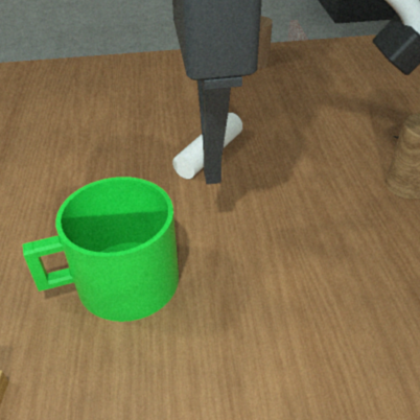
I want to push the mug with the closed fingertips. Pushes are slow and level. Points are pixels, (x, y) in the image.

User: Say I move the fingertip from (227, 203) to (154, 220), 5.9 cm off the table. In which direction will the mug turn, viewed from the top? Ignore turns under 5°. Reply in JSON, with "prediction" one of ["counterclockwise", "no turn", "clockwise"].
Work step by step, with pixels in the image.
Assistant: In the image, it goes mostly left.
The center of mass is at (116, 256). Projected to the push's height, it's at (110, 231).
The push's line passes through the center of mass.
Pushing left, through the center of mass, slides it with almost no turn.
Answer: {"prediction": "no turn"}
